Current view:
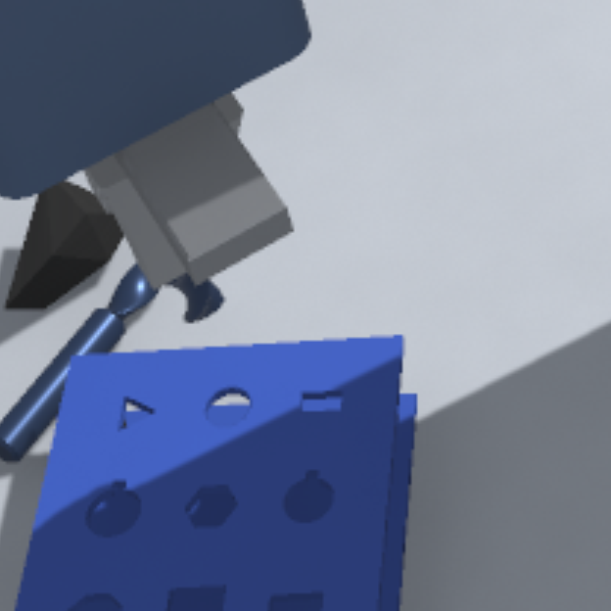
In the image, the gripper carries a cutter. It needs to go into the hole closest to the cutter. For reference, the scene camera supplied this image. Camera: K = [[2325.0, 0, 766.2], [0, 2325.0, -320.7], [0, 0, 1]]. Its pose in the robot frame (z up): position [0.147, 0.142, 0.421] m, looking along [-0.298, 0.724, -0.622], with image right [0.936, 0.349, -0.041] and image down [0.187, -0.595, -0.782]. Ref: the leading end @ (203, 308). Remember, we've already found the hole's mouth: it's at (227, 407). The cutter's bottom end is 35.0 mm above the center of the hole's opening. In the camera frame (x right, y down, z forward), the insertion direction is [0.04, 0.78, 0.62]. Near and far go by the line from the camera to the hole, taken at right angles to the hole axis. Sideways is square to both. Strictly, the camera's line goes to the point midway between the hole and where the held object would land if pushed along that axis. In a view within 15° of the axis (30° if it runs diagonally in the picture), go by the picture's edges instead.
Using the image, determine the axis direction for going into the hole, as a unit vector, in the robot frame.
[0.00, 0.00, -1.00]
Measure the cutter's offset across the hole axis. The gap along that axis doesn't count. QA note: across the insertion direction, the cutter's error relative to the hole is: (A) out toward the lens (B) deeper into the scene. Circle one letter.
A
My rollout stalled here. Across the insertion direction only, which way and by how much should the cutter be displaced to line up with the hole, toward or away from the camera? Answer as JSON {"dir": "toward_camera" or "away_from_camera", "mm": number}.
{"dir": "away_from_camera", "mm": 5}
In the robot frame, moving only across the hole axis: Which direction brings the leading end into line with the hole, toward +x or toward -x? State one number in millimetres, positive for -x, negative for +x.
4
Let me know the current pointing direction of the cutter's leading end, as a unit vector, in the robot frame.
[-0.18, 0.28, -0.94]
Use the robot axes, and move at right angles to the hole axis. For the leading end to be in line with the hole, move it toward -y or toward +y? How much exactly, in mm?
+y, 2 mm
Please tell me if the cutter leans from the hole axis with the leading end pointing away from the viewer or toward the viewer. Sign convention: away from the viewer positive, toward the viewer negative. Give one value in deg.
19
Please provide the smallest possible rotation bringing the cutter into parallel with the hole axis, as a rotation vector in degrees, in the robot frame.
[-16, -10, 0]
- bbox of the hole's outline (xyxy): [204, 387, 249, 426]
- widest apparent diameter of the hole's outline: 48 px
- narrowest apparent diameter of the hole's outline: 37 px
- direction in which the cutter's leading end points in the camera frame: [-0.03, 0.54, 0.84]
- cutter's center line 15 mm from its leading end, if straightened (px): (187, 255)
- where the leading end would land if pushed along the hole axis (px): (239, 423)
